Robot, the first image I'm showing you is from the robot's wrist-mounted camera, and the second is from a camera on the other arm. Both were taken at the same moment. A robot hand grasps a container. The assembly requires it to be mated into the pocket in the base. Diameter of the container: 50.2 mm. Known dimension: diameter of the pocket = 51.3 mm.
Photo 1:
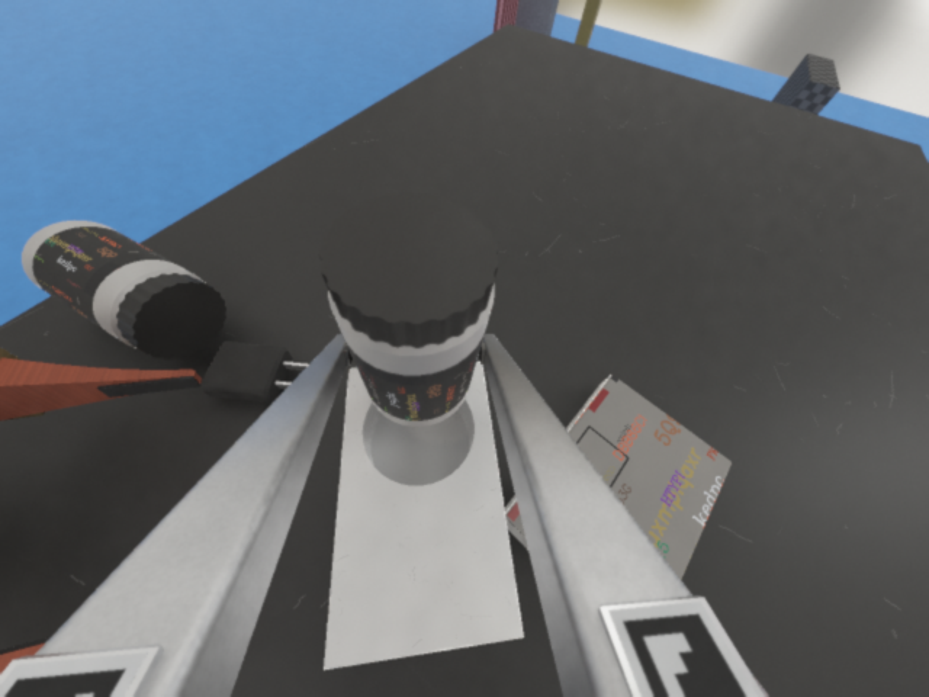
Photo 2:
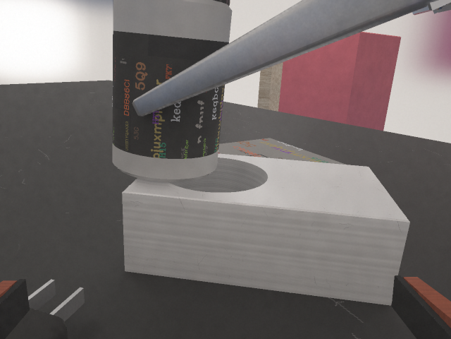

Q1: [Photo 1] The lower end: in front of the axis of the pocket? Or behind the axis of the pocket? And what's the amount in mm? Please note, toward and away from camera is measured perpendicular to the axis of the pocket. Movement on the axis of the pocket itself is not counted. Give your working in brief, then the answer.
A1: Photo 1: lower end at [419, 378], pocket at [419, 426]
Photo 2: lower end at [165, 165], pocket at [214, 172]
Let g be the gap along the axis, d the offset away from photo 1's camera, and s the offset to the right in photo 1
s ≈ 1.8 mm
In photo 1 it looks 23.4 mm out along the axis: 0.31 g + 0.95 d - 0.02 s = 23.4
In photo 2 it looks 2.5 mm out along the axis: 0.95 g + 0.03 d + 0.32 s = 2.5
Solving: g = 1.3 mm, d = 24.3 mm
Answer: Behind, 24.3 mm

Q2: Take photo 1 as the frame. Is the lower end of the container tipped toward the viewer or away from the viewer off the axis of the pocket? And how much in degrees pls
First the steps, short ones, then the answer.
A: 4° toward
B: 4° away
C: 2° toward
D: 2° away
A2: If it were straight, the container would be seen about 26° from end-on
It's seen about 24° from end-on
Its rear end leans 26 - 24 = 2° toward the viewer, so its lower end points away from the viewer
Answer: D
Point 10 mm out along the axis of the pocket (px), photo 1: [418, 419]
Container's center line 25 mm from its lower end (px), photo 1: [417, 354]
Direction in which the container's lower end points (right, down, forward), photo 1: [-0.09, 0.48, 0.87]
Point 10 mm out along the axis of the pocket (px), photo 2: [215, 152]
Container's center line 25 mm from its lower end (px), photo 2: [168, 114]
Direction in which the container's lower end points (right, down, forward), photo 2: [-0.09, 0.94, 0.32]
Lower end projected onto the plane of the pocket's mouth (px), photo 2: [165, 167]
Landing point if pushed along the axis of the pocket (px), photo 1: [419, 379]

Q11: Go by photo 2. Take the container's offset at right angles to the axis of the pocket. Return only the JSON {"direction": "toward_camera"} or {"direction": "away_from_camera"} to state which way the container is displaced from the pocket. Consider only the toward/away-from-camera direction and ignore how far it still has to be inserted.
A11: {"direction": "away_from_camera"}

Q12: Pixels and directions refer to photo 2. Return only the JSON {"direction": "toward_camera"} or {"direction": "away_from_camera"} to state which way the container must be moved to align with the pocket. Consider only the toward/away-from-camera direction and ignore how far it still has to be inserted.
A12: {"direction": "toward_camera"}

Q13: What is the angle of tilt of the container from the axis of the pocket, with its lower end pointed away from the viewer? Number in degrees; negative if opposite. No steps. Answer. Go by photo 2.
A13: 0
